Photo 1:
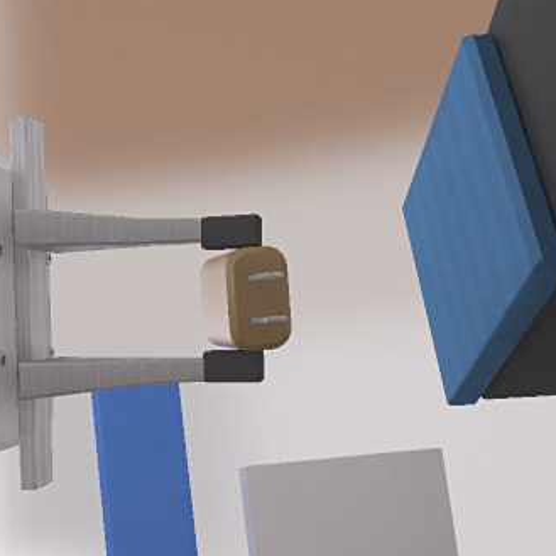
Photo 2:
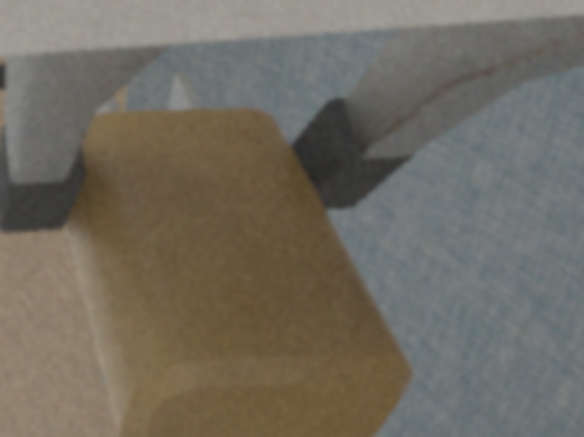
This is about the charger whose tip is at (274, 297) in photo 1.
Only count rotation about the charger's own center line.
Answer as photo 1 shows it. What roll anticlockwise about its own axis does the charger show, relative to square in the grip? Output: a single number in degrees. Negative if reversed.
3
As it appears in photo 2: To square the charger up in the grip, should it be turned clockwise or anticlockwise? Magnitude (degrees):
anticlockwise, 3 deg
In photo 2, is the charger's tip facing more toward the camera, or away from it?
away
